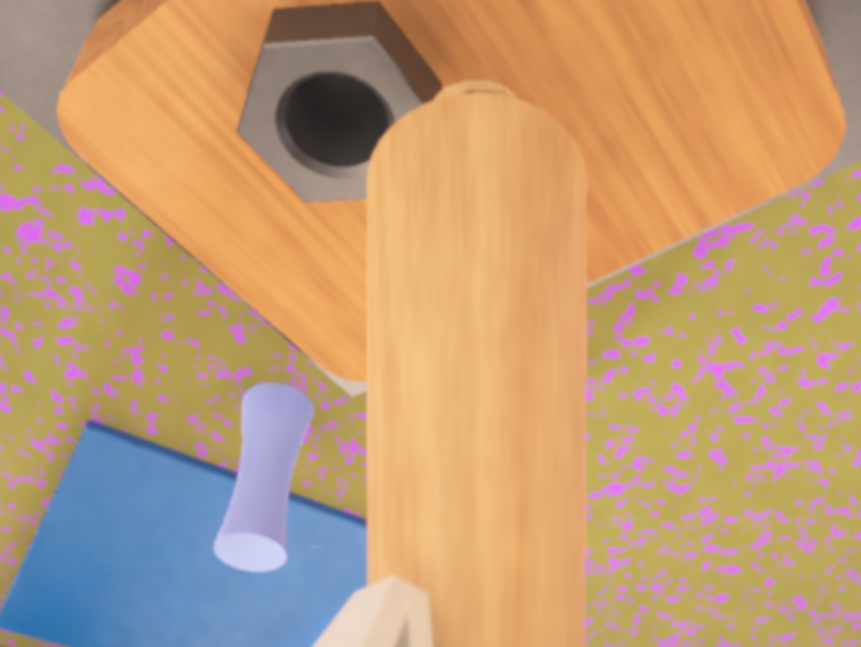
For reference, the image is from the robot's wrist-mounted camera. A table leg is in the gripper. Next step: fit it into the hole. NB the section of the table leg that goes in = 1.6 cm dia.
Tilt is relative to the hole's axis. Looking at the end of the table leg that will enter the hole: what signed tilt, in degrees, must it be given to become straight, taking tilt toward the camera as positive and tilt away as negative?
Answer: -2°

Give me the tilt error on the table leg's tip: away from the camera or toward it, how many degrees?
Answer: Toward the camera, 2°

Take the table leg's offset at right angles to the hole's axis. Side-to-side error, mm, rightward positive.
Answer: 21.3 mm

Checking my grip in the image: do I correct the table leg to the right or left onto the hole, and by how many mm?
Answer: Left, 21.3 mm

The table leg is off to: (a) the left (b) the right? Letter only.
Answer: b

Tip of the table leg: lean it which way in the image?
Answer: Right

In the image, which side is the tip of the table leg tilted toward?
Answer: Left

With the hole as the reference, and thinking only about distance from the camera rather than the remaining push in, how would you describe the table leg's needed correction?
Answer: Further from the camera

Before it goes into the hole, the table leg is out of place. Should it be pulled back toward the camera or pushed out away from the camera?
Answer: Pushed out
